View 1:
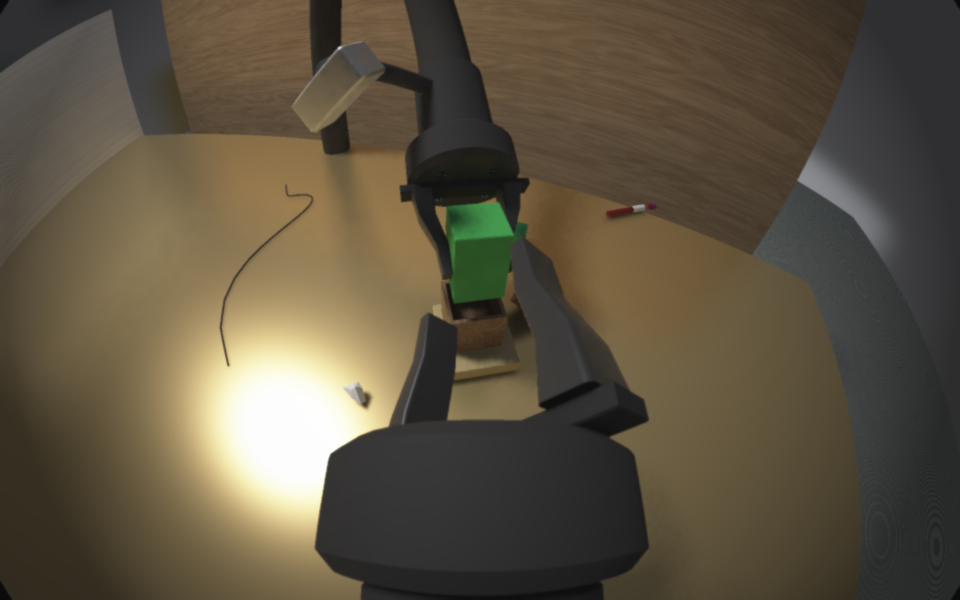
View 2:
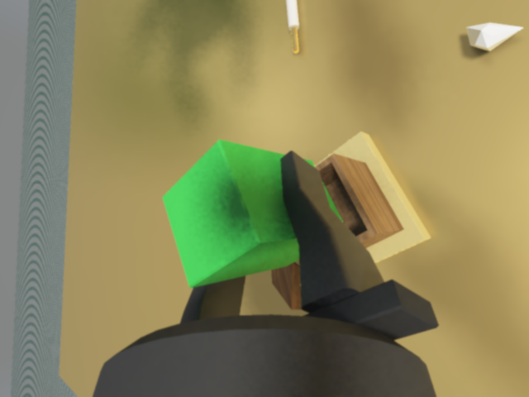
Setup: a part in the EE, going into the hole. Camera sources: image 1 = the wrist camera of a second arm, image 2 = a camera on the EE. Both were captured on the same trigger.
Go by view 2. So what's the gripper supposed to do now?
It's lined up and straight, so push it straight in.
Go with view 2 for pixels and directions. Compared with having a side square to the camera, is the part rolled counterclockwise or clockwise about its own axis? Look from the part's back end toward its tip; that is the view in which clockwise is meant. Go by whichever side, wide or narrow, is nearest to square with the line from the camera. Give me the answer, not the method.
counterclockwise
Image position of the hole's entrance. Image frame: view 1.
[472, 298]
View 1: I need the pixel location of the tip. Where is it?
[474, 282]
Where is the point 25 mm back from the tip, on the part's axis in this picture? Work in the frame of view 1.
[476, 255]
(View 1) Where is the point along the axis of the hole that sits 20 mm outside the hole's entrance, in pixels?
[474, 279]
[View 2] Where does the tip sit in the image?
[299, 214]
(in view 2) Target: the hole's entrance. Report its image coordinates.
[318, 213]
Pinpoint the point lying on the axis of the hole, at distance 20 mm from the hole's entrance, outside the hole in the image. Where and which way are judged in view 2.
[295, 213]
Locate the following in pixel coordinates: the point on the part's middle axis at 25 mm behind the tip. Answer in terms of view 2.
[263, 215]
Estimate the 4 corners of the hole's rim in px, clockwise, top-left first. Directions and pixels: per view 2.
[278, 200], [331, 162], [367, 230], [306, 262]
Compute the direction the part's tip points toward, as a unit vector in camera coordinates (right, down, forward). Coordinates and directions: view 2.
[0.64, 0.03, 0.77]
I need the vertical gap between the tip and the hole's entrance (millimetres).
17
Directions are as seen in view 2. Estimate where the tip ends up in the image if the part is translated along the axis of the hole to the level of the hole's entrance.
[318, 214]
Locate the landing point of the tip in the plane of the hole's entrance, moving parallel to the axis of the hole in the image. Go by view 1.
[472, 297]
